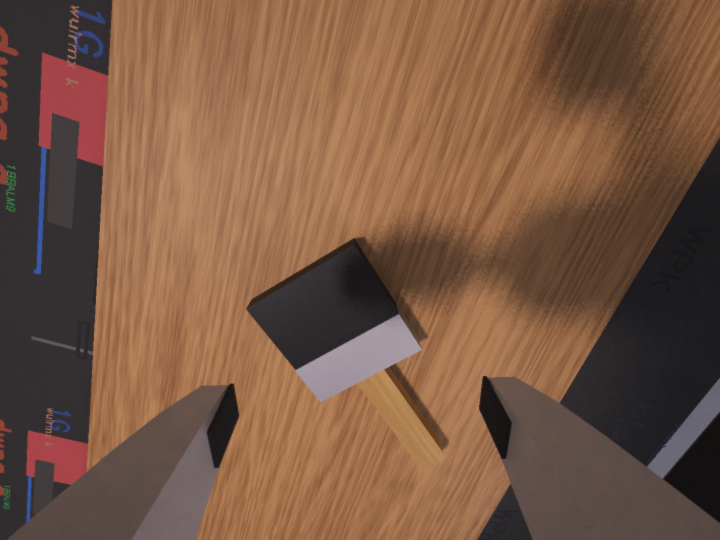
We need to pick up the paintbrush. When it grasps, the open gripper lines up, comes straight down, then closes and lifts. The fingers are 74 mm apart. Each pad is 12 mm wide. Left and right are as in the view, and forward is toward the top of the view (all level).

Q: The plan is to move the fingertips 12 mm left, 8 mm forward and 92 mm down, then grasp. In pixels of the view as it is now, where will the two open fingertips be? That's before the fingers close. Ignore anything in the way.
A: [263, 268] and [403, 264]

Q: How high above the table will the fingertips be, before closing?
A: 4 mm

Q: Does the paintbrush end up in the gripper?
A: No.
